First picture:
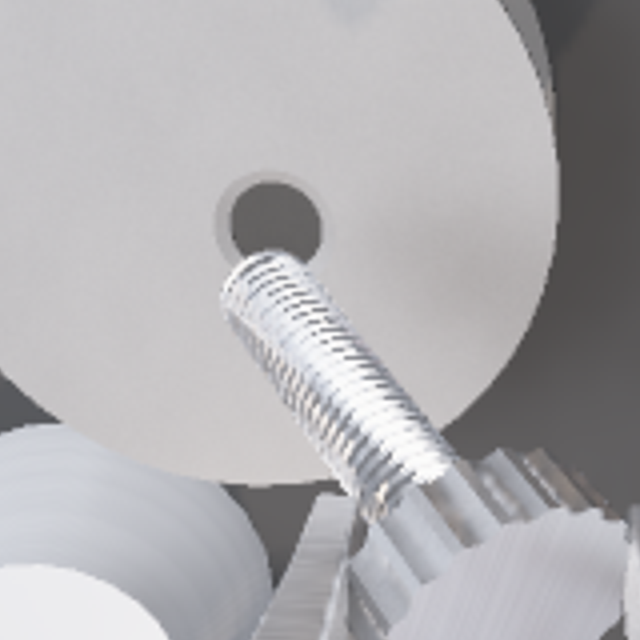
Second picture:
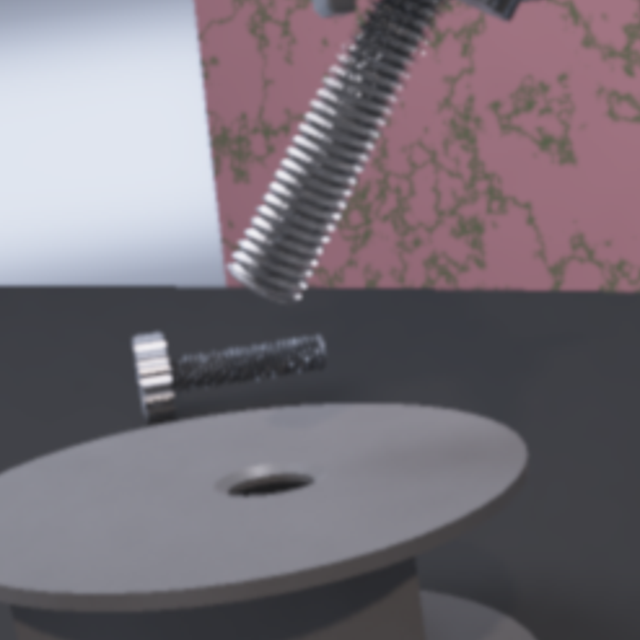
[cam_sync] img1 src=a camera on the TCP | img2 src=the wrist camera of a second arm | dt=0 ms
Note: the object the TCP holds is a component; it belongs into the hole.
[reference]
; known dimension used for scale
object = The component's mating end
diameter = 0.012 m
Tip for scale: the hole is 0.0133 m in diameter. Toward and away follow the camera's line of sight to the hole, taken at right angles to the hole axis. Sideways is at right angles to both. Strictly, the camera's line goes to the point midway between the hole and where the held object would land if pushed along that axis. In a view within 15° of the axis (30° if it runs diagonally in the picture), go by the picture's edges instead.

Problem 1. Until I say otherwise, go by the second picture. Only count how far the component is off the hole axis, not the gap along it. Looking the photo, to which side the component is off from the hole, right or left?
Right
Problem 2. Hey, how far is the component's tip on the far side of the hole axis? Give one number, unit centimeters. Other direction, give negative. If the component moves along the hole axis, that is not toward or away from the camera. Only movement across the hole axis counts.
0.36
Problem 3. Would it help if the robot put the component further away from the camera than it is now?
No
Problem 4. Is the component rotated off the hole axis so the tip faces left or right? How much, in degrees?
Left, 33°
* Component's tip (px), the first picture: (264, 290)
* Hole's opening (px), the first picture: (274, 230)
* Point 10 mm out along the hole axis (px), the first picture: (263, 257)
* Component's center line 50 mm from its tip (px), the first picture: (460, 555)
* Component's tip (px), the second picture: (262, 286)
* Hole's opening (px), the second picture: (270, 478)
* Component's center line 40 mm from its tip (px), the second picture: (385, 44)
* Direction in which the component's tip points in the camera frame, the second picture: [-0.47, 0.87, 0.17]
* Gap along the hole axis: 2.84 cm
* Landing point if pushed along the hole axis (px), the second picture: (287, 469)
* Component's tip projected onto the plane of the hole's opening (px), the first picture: (297, 210)
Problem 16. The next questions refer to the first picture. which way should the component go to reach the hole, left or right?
left
